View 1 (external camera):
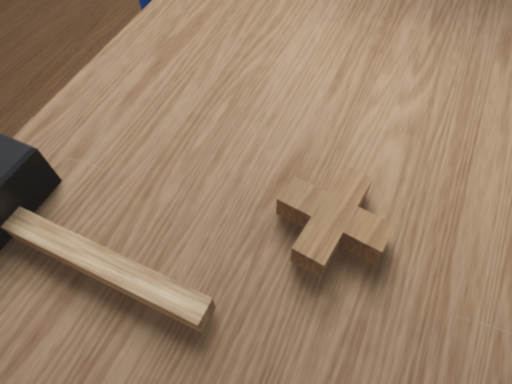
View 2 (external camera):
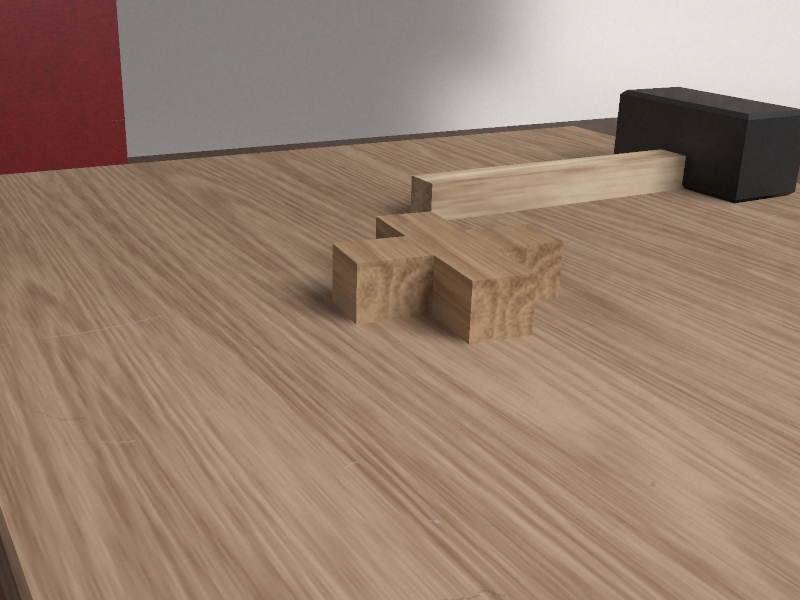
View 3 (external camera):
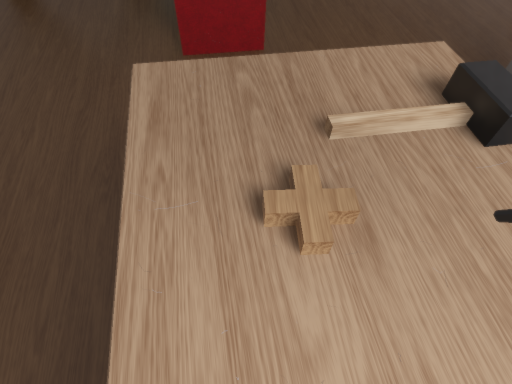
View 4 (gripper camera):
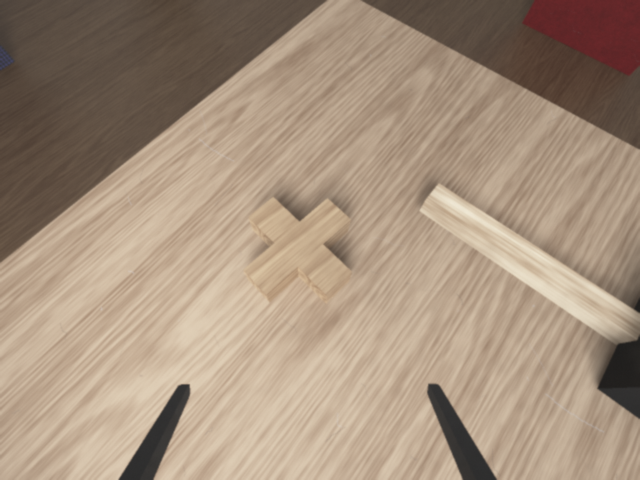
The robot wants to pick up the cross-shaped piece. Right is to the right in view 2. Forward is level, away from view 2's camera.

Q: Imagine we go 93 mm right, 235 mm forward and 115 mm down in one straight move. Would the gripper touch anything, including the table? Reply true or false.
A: true
